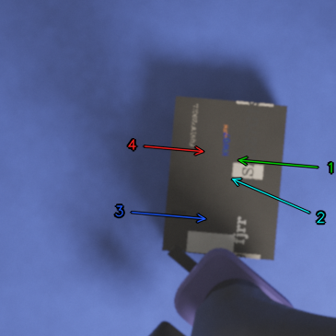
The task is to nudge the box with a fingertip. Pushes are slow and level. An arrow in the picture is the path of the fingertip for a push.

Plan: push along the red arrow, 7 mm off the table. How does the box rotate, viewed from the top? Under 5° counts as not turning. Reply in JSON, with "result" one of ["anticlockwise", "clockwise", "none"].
{"result": "clockwise"}
